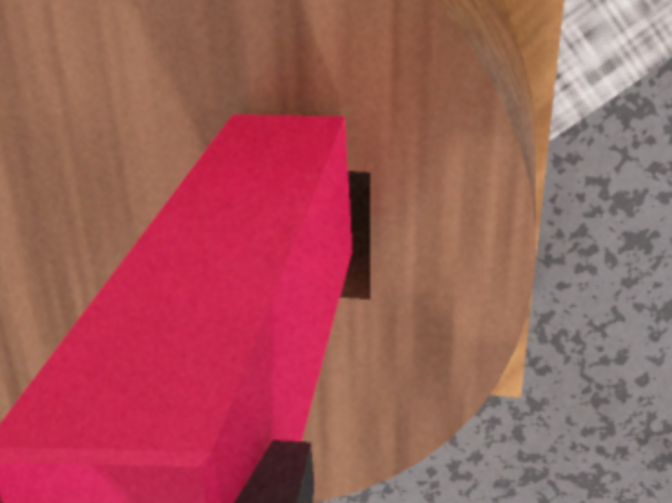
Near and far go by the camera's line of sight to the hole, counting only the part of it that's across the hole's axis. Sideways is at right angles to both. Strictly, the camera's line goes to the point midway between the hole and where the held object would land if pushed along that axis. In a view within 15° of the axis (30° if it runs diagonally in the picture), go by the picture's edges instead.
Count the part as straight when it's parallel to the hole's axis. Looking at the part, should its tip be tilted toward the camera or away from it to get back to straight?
toward
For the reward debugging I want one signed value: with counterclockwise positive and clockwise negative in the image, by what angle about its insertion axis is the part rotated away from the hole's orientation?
2°
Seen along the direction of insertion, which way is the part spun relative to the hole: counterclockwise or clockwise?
It's spun counterclockwise.
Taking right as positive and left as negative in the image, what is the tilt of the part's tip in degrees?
-3°
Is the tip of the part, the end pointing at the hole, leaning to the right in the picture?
No
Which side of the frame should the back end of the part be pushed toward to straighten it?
Left
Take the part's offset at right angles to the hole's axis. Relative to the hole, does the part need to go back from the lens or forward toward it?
Back from the lens, 7.4 mm.
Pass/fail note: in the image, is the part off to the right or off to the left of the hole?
Off to the left
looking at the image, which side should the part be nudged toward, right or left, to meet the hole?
right
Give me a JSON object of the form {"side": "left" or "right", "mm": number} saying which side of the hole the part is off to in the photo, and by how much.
{"side": "left", "mm": 7.2}
